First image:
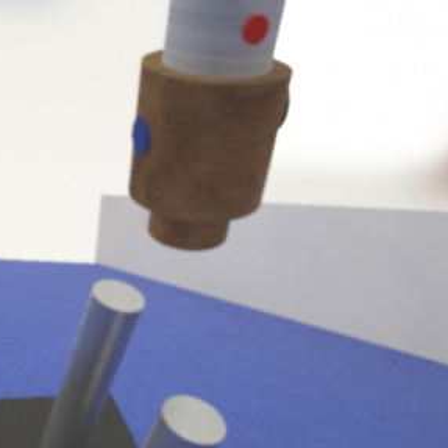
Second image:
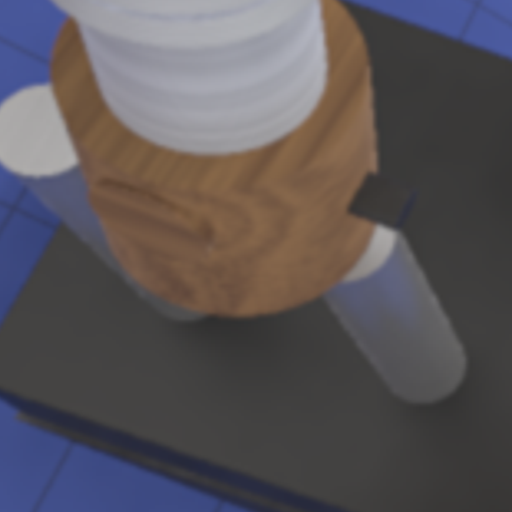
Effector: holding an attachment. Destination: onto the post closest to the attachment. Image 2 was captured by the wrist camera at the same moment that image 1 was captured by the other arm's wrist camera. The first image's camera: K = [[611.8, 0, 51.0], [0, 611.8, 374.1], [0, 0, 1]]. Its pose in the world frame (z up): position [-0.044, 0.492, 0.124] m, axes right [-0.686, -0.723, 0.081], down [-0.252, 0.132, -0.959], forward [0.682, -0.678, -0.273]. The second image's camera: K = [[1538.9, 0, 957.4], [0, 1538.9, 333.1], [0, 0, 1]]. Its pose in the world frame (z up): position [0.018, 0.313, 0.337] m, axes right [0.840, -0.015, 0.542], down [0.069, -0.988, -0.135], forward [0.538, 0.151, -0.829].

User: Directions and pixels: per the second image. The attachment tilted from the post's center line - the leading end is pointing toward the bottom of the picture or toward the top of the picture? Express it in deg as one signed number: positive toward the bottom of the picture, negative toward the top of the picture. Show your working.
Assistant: Leading end at (253, 245)
30 mm back along its center line: (225, 115)
If it were straight, that would be at (177, 148)
The difference has a component of 38.7 px toward the top of the picture
At about 8.0 px/mm, that's 38.7 / 8.0 = 4.8 mm
Its back end leans asin(4.8 / 30) = 9° that way, so its leading end points toward the bottom of the picture
So: 9

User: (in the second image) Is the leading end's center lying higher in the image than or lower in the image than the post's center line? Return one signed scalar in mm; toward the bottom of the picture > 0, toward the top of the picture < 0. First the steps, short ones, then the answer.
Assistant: Leading end at (253, 245), post at (343, 235)
Gap along the axis ≈ 21.2 mm
Pushed straight on, it lands at (295, 299)
Its miss has a component of 66.9 px toward the bottom of the picture
Scale that way ≈ 6.44 px/mm
Offset = 66.9 / 6.44 = 10.4 mm
So: 10.4

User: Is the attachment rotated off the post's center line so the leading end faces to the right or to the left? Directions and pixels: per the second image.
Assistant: Left

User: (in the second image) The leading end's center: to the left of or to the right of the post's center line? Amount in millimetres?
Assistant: Left, 5.3 mm
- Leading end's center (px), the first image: (186, 232)
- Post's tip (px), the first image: (118, 295)
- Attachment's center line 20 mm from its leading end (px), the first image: (200, 154)
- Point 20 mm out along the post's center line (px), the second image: (308, 179)
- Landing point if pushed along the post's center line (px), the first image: (158, 300)
